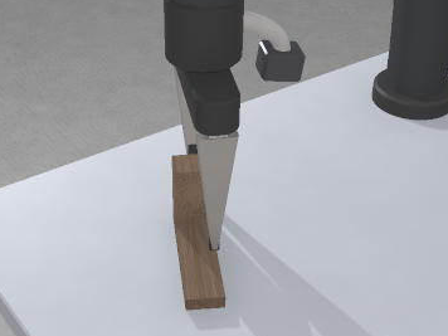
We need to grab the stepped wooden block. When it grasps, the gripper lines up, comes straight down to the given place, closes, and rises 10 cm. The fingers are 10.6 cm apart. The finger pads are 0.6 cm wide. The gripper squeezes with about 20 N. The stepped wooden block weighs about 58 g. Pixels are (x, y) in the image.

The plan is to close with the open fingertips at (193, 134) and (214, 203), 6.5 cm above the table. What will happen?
It's held firmly, and lifts cleanly.
